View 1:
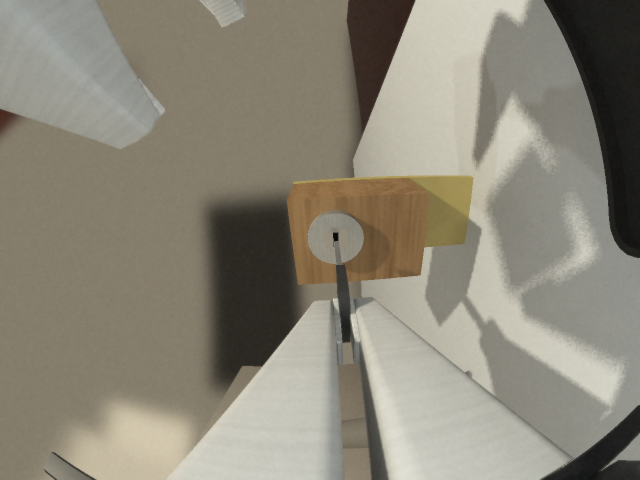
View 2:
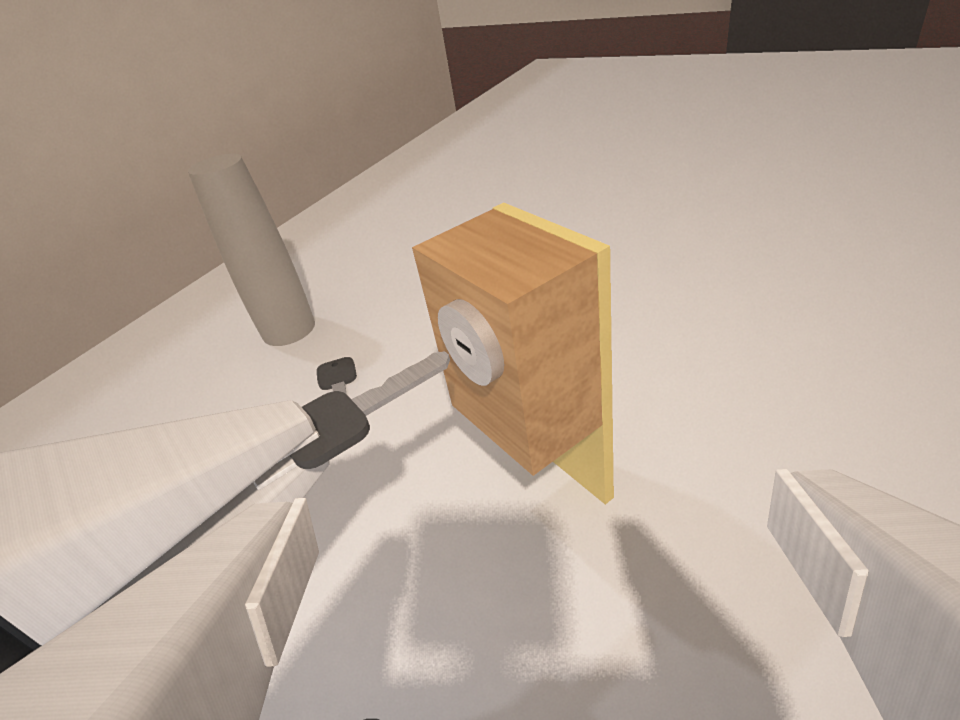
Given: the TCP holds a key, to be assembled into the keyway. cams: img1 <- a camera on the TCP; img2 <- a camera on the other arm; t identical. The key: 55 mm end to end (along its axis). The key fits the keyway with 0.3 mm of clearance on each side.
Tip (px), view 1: [336, 245]
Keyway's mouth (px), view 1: [335, 239]
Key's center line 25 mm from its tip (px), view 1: [339, 273]
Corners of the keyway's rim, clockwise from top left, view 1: [332, 232], [338, 232], [338, 246], [333, 247]
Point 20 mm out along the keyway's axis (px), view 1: [338, 259]
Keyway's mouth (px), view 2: [463, 346]
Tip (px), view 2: [447, 355]
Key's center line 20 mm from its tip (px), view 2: [393, 386]
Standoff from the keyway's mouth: 6.4 mm
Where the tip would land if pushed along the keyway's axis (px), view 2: [463, 346]
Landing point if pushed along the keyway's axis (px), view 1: [335, 239]
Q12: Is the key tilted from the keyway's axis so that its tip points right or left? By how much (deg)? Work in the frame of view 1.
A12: 0 deg
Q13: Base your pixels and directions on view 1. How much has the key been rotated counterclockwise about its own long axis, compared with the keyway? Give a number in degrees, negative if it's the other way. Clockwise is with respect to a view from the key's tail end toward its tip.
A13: 0
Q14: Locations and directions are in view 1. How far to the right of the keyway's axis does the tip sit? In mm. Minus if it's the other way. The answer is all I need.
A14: -0.1
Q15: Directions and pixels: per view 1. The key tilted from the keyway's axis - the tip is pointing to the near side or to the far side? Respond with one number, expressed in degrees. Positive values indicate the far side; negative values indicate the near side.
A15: 0
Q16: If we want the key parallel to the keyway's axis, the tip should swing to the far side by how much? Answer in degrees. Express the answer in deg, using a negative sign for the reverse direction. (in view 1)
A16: 0
